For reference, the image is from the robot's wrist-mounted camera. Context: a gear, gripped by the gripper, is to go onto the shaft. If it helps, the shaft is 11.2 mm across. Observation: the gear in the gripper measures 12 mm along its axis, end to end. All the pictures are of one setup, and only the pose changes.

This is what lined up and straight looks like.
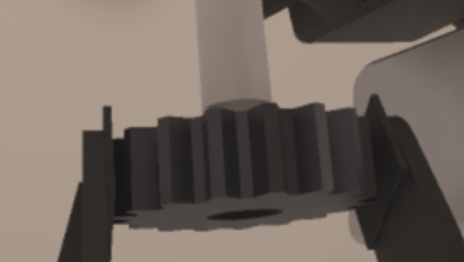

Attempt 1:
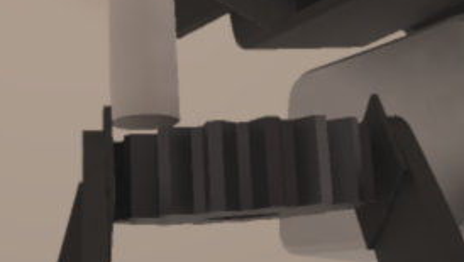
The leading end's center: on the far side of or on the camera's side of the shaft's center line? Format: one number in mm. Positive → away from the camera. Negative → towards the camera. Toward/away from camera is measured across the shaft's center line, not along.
-1.5

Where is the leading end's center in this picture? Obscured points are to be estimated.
x=239, y=140

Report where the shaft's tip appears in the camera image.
x=145, y=122

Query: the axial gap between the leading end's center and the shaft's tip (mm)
4.2 mm
